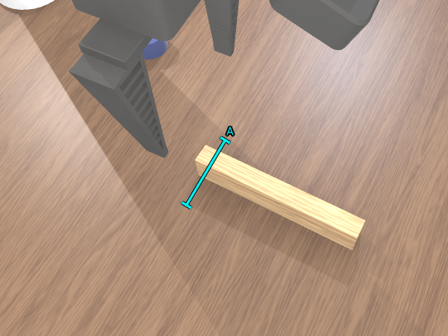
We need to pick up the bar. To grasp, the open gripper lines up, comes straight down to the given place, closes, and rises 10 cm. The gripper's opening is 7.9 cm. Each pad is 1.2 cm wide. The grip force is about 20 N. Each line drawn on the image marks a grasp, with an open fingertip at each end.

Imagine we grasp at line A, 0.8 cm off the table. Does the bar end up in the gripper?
Yes.
